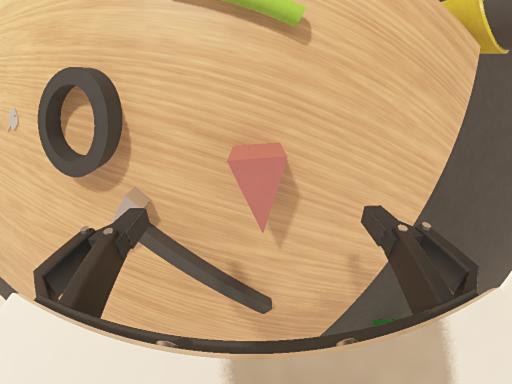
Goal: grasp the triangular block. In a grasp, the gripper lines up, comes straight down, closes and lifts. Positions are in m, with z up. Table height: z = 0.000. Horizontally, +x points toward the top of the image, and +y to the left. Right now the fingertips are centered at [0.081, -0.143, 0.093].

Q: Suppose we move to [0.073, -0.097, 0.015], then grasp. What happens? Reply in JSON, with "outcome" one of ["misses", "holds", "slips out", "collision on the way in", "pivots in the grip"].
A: {"outcome": "collision on the way in"}

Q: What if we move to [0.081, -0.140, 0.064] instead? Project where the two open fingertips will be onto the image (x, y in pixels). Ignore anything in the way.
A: [163, 192] and [338, 190]
